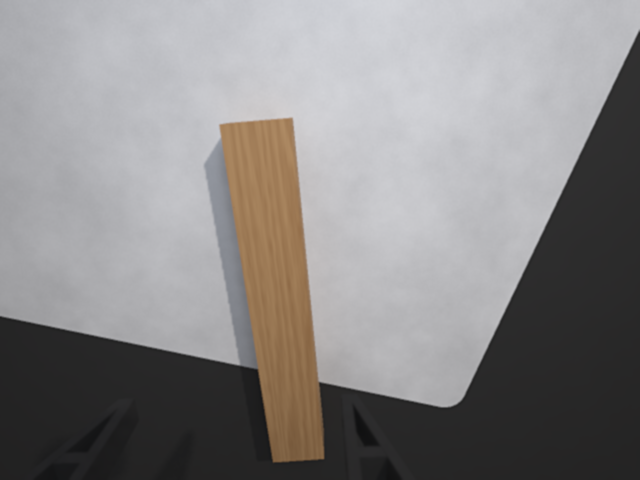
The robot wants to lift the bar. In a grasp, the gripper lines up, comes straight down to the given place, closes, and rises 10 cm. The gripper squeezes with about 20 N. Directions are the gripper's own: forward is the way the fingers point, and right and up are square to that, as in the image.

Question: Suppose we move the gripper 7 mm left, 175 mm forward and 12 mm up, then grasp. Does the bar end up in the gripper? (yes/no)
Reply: yes

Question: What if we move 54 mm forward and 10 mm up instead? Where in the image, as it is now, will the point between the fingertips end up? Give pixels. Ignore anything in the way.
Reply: (261, 293)

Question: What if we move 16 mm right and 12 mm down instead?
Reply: (294, 437)

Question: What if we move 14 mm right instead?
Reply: (284, 405)

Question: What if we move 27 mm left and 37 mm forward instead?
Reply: (189, 336)

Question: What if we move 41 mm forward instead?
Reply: (258, 331)

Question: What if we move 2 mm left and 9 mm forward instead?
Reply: (239, 386)

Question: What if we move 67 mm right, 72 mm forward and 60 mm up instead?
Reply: (417, 165)

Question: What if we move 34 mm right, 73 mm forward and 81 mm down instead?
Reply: (339, 422)
